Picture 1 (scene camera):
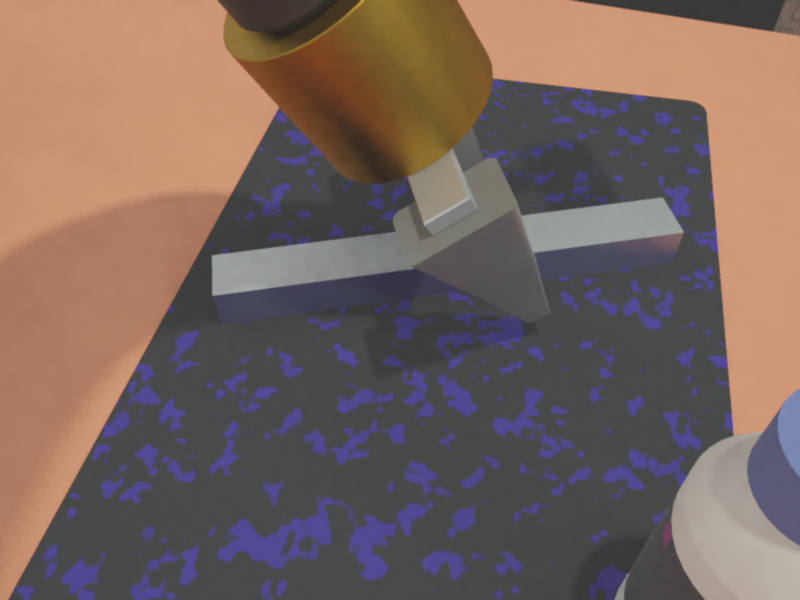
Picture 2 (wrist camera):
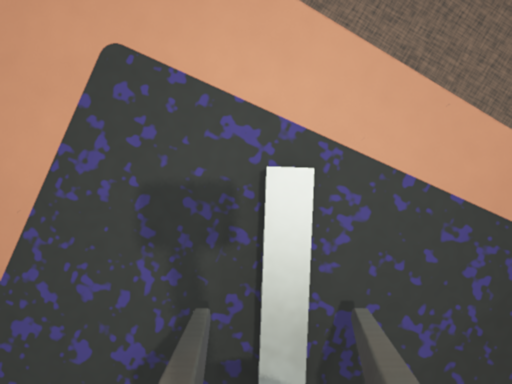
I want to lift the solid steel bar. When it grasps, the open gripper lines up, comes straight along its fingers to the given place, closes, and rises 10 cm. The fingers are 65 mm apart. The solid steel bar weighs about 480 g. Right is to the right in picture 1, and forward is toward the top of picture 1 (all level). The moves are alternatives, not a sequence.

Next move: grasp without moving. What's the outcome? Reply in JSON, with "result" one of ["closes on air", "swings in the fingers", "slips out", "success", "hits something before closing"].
{"result": "success"}

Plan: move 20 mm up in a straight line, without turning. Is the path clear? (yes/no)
yes

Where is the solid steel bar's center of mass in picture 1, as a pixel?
(449, 259)

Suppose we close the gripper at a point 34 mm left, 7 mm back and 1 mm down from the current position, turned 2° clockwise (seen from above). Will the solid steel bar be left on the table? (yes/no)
no

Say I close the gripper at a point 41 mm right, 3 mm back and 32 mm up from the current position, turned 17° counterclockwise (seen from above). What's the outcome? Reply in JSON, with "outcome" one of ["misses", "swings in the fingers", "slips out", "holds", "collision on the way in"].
{"outcome": "misses"}

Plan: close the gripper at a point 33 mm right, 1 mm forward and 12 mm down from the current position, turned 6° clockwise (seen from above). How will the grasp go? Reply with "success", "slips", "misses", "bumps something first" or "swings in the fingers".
bumps something first

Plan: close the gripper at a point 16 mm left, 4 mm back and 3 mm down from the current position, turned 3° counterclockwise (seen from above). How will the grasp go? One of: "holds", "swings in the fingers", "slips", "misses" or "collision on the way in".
holds

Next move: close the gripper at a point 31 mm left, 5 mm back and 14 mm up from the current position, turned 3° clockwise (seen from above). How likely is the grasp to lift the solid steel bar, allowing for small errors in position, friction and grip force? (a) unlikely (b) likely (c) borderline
a
